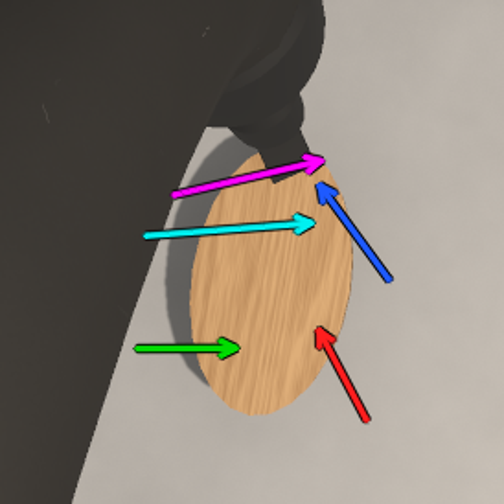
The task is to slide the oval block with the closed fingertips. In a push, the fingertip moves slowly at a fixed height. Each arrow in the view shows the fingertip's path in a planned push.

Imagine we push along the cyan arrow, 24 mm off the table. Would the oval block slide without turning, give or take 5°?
No.
